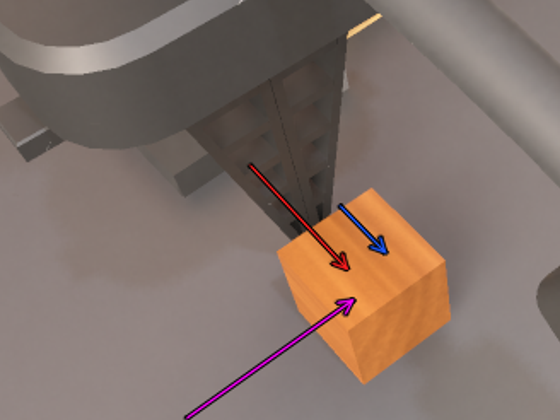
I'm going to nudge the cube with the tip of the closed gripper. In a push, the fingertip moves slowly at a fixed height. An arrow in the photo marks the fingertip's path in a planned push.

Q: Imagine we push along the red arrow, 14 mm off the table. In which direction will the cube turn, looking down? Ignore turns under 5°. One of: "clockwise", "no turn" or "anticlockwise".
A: no turn
